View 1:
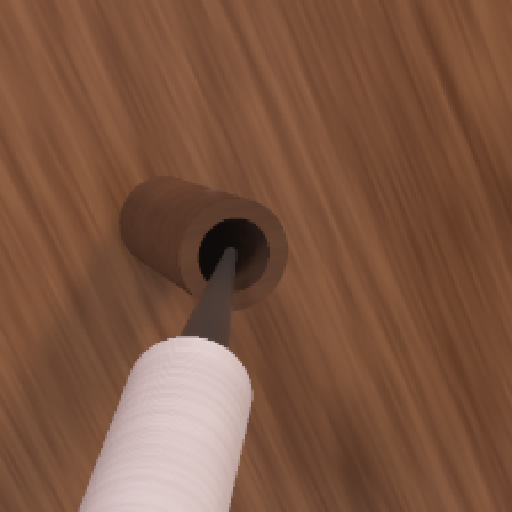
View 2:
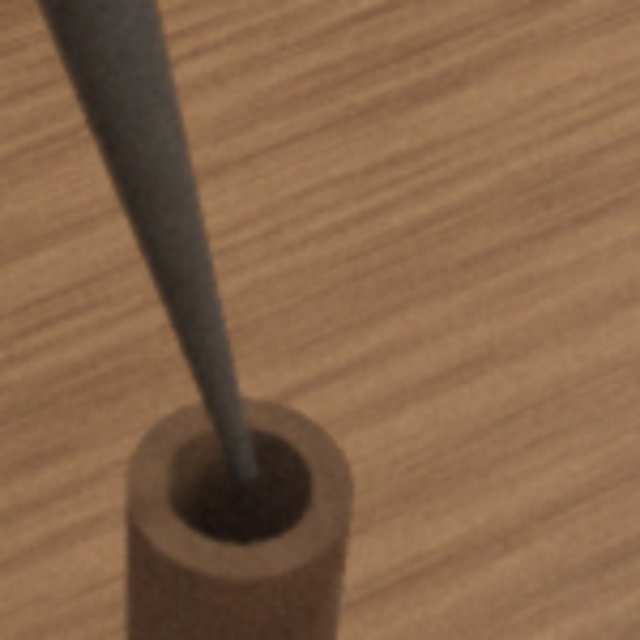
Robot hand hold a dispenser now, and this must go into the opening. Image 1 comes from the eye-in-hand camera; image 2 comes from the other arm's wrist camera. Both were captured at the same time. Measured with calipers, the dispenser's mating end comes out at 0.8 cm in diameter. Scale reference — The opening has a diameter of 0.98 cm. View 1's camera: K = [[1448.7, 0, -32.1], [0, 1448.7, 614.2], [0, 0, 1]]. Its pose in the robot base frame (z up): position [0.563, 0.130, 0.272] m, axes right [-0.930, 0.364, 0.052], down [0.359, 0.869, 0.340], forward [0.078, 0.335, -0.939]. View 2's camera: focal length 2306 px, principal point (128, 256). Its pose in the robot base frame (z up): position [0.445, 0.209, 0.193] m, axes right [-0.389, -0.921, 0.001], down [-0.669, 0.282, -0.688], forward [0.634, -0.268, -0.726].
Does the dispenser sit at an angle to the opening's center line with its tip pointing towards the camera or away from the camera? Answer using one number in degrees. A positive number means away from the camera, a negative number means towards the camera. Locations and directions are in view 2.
-16
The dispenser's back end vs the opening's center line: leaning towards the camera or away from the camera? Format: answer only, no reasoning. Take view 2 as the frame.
Away
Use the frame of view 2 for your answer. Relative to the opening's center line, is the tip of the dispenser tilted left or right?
Right
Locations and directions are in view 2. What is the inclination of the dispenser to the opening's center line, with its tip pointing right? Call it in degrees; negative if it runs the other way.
17
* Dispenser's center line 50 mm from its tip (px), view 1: (180, 424)
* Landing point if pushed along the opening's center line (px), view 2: (244, 477)
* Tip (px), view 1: (230, 252)
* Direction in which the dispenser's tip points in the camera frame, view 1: [0.25, -0.57, 0.79]
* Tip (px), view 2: (245, 473)
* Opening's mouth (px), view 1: (233, 255)
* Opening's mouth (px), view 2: (239, 484)
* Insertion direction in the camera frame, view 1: [-0.05, -0.34, 0.94]
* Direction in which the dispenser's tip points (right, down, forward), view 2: [0.27, 0.84, 0.46]
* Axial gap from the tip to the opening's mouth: 0.5 mm
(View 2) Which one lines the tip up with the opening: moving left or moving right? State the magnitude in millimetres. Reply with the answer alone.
Left, 0.3 mm
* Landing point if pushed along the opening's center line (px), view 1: (229, 252)
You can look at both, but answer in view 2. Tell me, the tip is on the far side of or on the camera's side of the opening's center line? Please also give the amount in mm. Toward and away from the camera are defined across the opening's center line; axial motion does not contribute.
Far side, 0.6 mm
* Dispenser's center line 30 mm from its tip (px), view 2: (119, 67)
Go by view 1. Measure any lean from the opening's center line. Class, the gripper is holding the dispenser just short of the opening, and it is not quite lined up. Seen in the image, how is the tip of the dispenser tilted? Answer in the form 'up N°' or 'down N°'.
up 15°
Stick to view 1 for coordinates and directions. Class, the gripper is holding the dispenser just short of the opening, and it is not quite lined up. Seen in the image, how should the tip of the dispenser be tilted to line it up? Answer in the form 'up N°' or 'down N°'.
down 15°
